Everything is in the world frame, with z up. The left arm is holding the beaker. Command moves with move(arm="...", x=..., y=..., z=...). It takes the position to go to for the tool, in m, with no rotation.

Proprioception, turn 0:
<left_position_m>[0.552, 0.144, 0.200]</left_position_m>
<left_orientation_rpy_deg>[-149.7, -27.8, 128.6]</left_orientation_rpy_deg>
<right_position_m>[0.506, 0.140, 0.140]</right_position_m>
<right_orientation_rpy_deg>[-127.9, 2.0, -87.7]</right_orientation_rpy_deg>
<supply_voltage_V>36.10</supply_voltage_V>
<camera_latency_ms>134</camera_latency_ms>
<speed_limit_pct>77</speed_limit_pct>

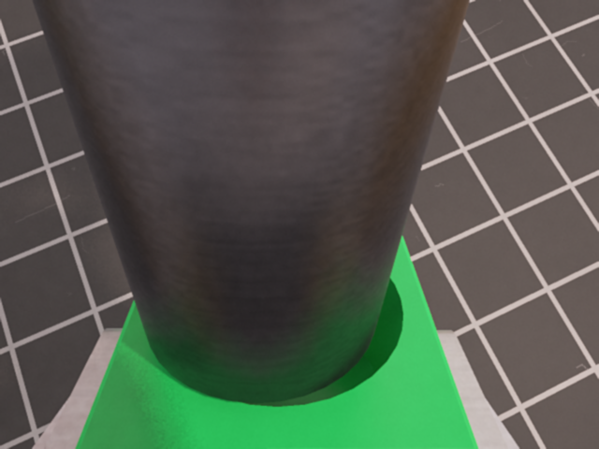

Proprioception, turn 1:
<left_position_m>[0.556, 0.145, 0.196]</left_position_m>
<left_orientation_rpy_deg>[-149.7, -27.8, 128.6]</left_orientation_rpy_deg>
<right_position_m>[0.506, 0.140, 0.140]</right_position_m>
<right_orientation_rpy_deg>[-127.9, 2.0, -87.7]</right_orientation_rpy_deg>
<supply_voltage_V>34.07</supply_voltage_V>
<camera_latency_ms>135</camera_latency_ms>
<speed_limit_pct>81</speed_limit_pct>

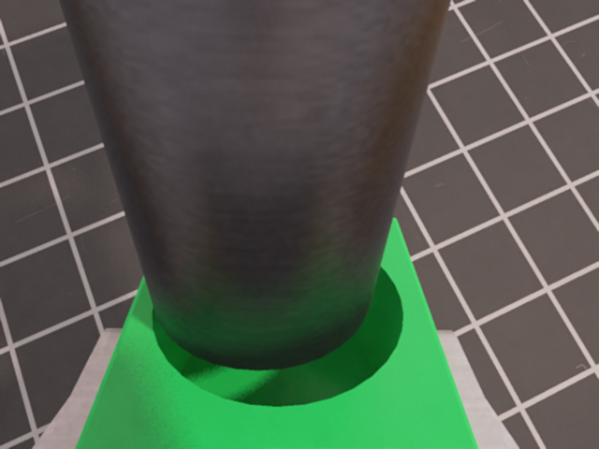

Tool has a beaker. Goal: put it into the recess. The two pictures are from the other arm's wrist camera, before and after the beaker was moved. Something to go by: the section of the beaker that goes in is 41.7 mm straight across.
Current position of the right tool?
[0.506, 0.140, 0.140]
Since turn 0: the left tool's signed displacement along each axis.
[0.004, 0.001, -0.004]
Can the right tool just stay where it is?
move(arm="right", x=0.506, y=0.140, z=0.140)
